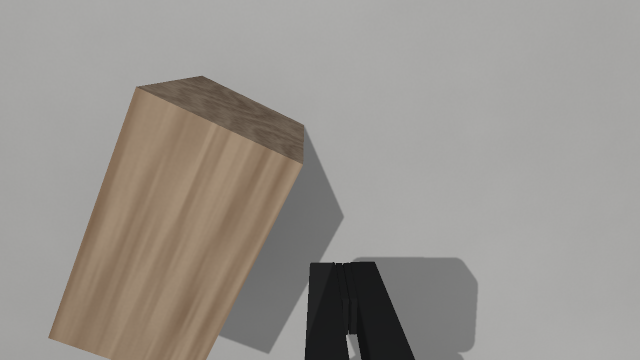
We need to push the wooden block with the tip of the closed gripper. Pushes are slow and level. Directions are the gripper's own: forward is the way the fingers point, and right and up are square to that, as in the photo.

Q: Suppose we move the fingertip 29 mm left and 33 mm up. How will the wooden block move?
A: It slides, and turns counterclockwise by about 35° (seen from above).
